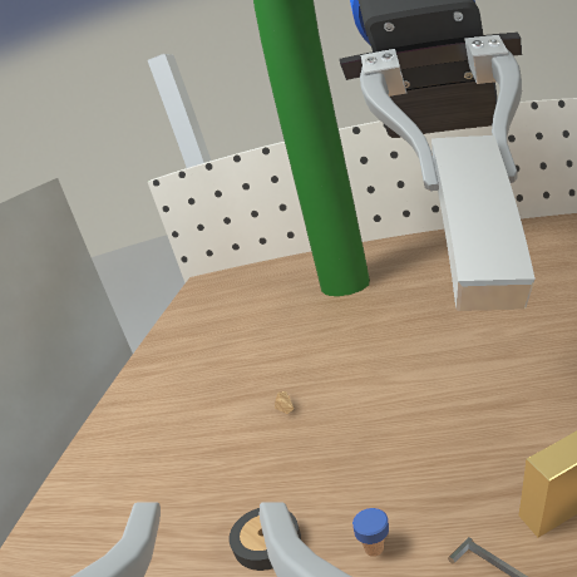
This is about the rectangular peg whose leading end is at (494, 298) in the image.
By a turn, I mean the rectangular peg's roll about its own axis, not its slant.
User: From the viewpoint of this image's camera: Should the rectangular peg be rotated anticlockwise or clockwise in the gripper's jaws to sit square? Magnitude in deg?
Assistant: 5 deg anticlockwise
